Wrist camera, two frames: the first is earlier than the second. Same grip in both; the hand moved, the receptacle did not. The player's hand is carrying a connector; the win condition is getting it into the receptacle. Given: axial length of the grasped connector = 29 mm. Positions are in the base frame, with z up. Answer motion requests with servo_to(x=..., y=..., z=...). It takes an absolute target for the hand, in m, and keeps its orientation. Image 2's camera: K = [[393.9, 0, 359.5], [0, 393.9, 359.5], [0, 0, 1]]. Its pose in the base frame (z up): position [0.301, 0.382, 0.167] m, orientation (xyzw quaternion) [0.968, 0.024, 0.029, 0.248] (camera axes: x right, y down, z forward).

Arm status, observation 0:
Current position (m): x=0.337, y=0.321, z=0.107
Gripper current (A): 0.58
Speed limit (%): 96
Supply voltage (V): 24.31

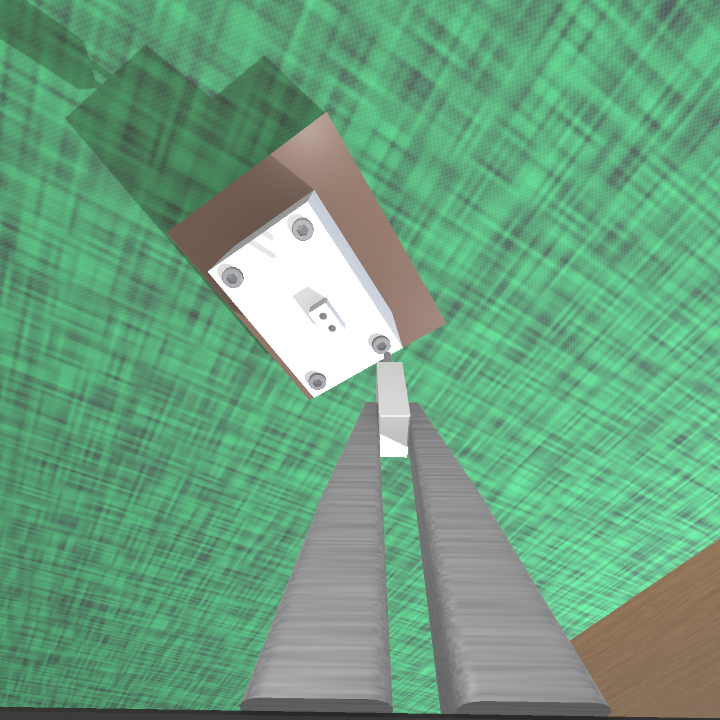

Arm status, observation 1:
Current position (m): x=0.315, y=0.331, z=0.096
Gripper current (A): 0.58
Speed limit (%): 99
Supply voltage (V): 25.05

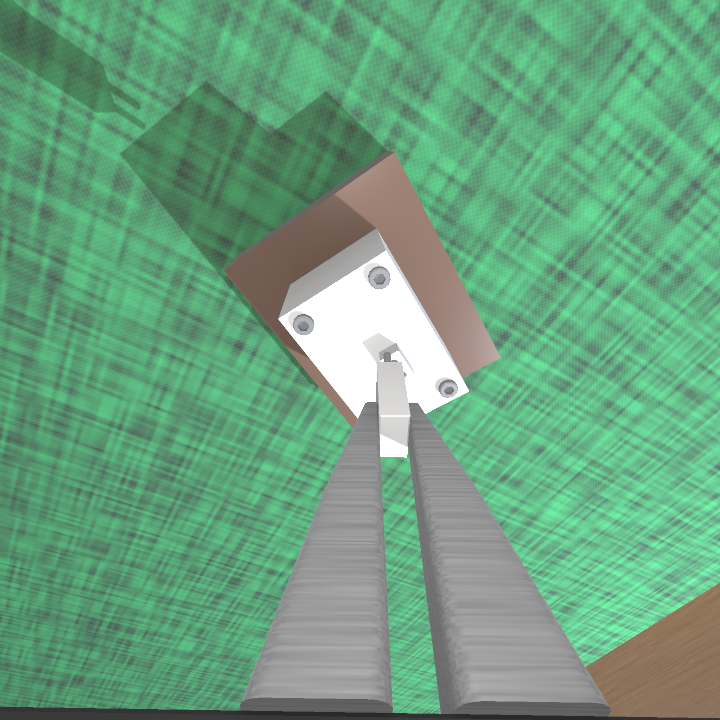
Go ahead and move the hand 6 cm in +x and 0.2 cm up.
servo_to(x=0.375, y=0.331, z=0.098)

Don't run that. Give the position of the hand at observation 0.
x=0.337, y=0.321, z=0.107
